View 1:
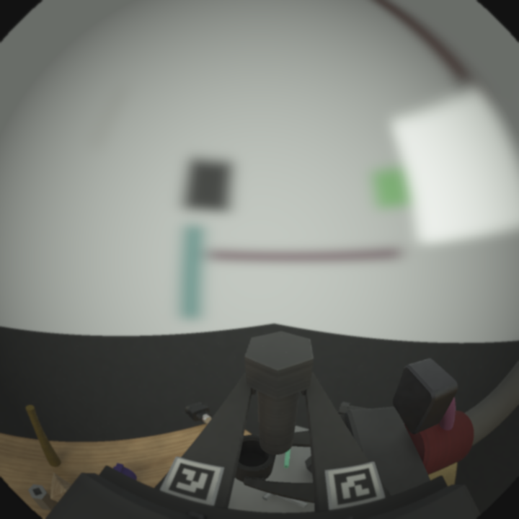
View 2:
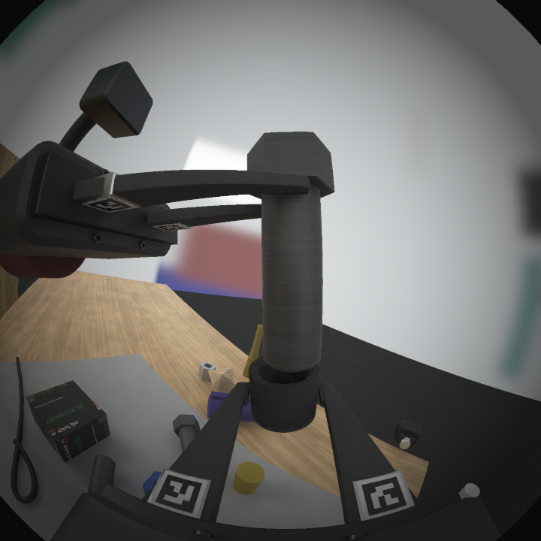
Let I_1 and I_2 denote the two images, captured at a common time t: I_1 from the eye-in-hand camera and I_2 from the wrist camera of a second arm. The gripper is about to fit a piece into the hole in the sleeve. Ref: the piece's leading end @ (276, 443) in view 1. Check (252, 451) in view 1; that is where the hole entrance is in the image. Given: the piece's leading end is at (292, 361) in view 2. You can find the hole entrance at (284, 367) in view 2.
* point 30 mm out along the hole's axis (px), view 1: (253, 431)
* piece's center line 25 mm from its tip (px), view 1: (277, 423)
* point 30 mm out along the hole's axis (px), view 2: (284, 308)
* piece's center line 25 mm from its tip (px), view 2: (292, 300)
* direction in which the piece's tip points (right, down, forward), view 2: [0.01, 1.00, 0.01]
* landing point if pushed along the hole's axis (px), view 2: (291, 385)
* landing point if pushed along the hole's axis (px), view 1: (274, 450)

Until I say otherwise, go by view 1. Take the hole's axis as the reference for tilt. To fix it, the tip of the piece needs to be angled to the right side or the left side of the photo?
It needs to be angled to the left side.

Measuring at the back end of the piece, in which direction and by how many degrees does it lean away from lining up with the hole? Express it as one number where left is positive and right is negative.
+4°

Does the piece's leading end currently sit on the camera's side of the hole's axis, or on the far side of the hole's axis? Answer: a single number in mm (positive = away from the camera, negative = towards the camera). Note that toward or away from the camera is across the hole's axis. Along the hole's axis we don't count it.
3

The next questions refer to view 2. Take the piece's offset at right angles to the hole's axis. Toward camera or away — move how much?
16 mm away from the camera.
